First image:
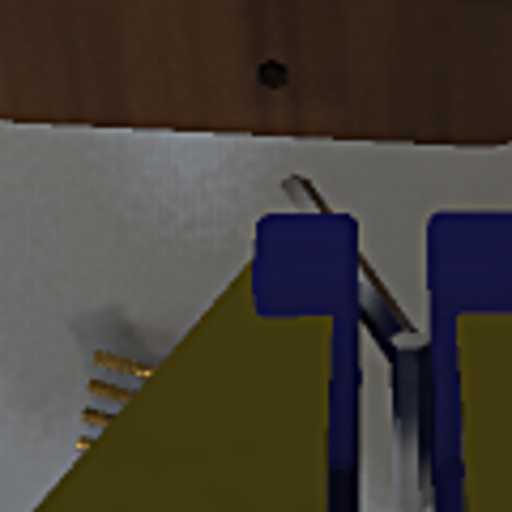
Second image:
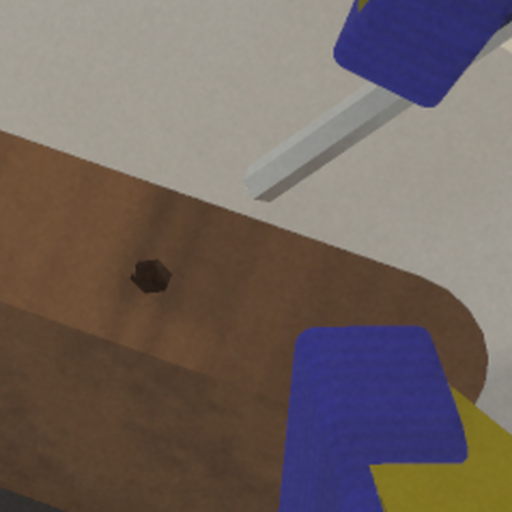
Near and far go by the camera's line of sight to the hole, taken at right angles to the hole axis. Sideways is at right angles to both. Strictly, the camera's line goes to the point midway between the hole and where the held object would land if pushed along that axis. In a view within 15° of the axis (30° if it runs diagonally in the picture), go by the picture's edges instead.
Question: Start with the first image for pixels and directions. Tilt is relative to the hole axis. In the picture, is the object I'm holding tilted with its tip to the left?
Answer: Yes
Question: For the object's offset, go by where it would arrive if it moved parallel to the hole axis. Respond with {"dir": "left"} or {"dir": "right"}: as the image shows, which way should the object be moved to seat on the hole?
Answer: {"dir": "left"}
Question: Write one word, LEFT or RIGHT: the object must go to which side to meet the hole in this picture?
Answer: LEFT
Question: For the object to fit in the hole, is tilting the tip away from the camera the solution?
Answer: No
